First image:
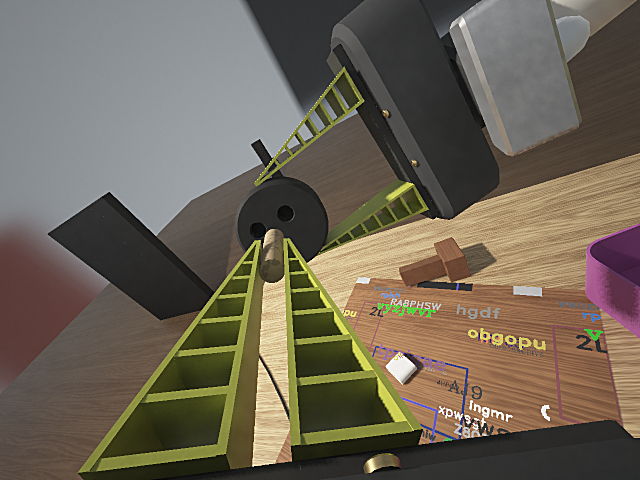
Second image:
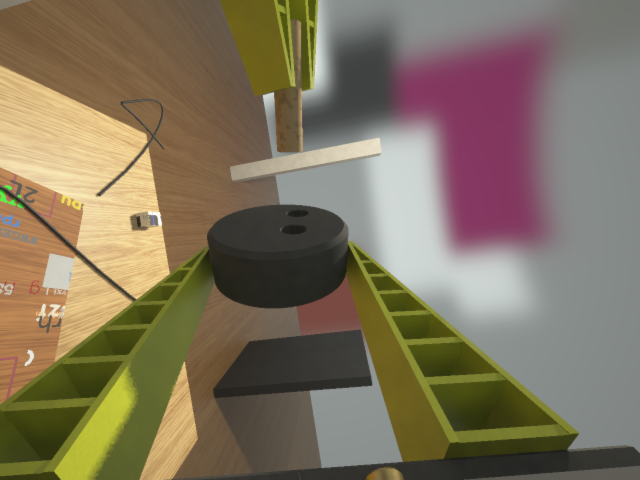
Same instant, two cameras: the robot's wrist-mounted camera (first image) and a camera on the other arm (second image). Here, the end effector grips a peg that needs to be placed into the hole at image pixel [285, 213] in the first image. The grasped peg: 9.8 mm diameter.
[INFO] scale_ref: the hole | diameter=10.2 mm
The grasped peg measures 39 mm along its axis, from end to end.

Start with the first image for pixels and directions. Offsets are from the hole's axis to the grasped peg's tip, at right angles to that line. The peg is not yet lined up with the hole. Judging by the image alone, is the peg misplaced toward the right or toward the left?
Toward the left
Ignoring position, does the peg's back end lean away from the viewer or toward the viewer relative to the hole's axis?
Toward
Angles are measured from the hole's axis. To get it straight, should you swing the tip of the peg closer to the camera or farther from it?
closer
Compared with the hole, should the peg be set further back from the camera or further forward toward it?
Further forward
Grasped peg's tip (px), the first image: (274, 237)
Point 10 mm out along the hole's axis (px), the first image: (285, 218)
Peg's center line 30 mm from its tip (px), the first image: (272, 261)
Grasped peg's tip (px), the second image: (289, 150)
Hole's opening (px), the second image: (293, 229)
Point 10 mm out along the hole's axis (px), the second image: (292, 205)
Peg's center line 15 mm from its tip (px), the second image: (288, 107)
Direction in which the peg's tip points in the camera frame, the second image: [0.01, 0.90, 0.43]
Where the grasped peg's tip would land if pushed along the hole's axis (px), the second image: (292, 222)
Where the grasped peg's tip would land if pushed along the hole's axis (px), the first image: (277, 221)
